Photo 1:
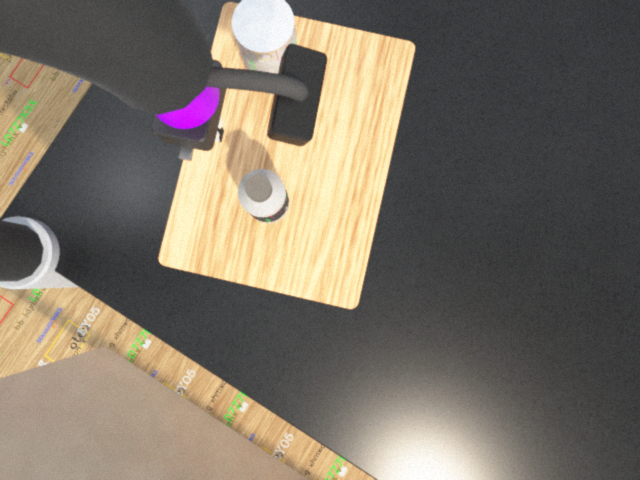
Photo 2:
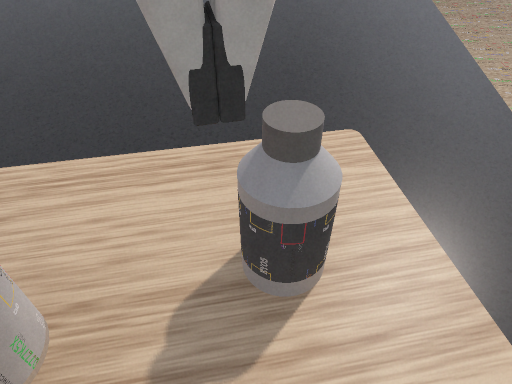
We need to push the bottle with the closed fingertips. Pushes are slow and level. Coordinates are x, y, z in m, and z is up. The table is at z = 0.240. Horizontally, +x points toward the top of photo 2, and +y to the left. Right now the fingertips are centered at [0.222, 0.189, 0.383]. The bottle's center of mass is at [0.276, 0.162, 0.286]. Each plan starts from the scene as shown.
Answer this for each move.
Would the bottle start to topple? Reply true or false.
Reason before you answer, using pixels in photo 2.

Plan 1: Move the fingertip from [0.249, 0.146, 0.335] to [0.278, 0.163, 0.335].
Center of mass: [286, 211]
Path: [334, 177] to [289, 137]
The push is 0.095 m up, and the edge of the base is 0.027 m past the center of mass.
Tipping takes table friction over about 0.3, and most tables have more.
Answer: true

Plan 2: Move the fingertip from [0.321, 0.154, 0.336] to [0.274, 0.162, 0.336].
Center of mass: [286, 211]
Path: [299, 92] to [290, 140]
The push is 0.096 m up, and the edge of the base is 0.027 m past the center of mass.
Tipping takes table friction over about 0.3, and most tables have more.
Answer: true
